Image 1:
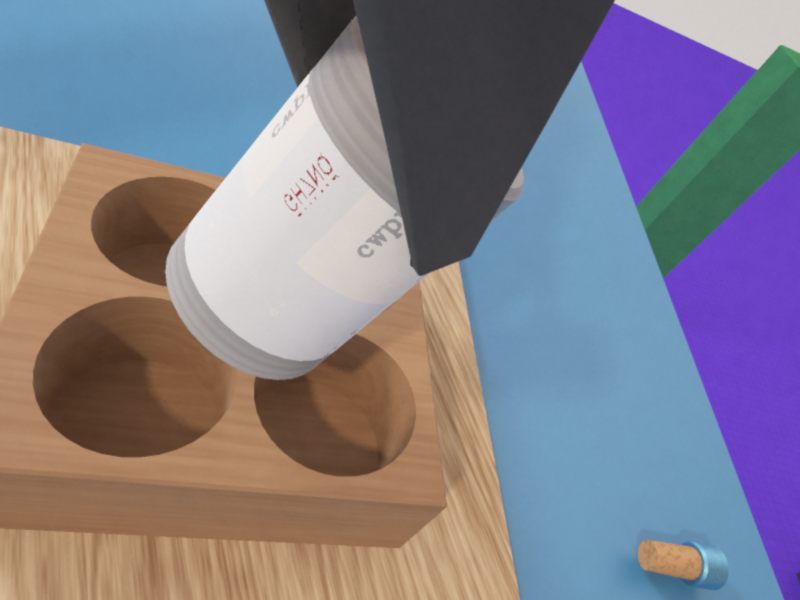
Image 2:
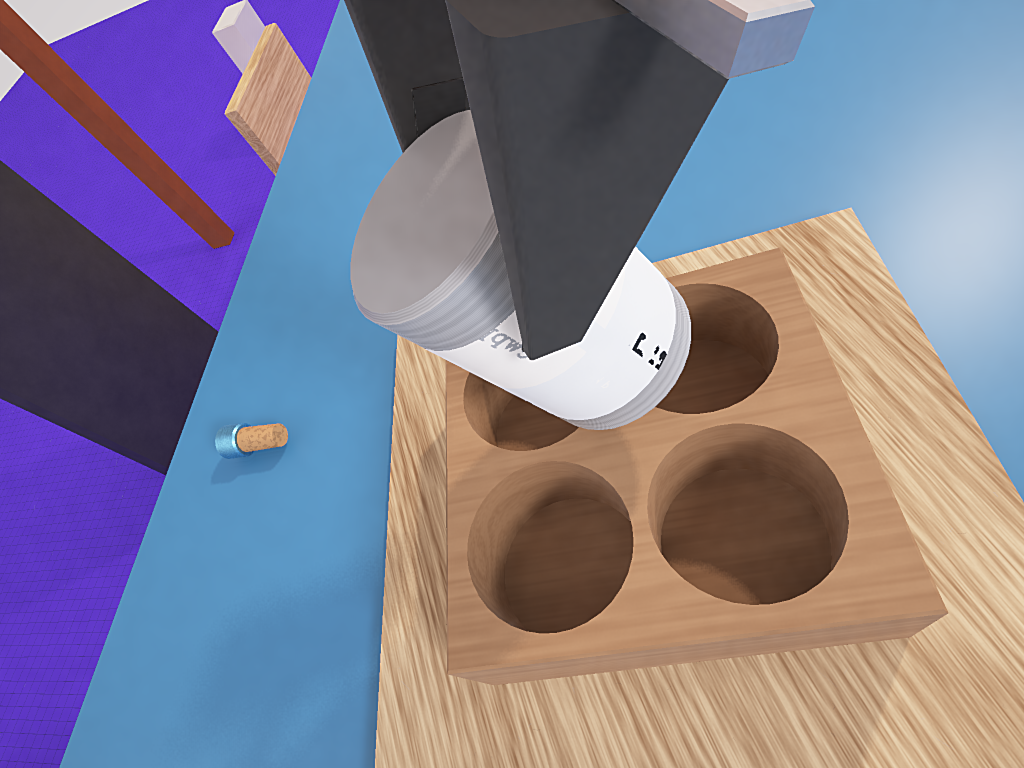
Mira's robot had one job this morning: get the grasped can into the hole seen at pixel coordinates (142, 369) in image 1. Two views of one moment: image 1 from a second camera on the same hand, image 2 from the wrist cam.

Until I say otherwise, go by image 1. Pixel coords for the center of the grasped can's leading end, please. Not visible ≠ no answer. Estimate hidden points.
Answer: x=250, y=302
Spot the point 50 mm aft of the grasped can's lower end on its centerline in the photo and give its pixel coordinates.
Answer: x=351, y=200
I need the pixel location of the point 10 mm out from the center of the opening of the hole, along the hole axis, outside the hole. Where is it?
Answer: x=144, y=352
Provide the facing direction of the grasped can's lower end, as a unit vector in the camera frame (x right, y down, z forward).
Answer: [-0.67, 0.55, 0.50]
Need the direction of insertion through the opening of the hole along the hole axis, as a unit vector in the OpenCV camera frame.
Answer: [-0.36, 0.61, 0.70]
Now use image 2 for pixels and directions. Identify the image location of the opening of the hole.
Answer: x=693, y=344
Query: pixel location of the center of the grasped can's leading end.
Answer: x=613, y=351
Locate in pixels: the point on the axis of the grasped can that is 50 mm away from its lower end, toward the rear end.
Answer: x=520, y=283
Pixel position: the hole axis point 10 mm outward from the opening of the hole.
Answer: x=691, y=329
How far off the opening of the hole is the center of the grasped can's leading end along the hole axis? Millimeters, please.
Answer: 26.8 mm
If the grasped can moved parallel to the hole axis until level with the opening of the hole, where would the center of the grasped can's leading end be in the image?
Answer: x=626, y=390
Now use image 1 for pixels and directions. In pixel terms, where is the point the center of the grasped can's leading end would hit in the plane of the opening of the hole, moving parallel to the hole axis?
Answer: x=236, y=349
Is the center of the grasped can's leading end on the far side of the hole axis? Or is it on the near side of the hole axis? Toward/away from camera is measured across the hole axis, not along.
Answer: far side
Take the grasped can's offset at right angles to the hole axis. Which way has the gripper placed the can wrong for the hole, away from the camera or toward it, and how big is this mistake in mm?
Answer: Away from the camera, 13.3 mm.
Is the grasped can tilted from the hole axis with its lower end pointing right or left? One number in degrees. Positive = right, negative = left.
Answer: -21
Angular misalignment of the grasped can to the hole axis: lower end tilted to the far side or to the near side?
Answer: near side
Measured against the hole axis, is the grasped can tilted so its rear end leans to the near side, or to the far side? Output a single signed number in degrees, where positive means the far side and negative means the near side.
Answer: 4
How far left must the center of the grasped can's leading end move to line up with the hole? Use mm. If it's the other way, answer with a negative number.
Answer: 27.4
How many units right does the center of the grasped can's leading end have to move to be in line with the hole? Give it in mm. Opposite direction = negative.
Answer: -27.4
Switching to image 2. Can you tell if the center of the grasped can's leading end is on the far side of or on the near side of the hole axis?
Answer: near side
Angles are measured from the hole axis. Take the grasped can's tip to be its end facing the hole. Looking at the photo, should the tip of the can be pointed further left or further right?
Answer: It should be pointed further left.
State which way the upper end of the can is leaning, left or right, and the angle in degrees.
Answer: Left, 21 degrees
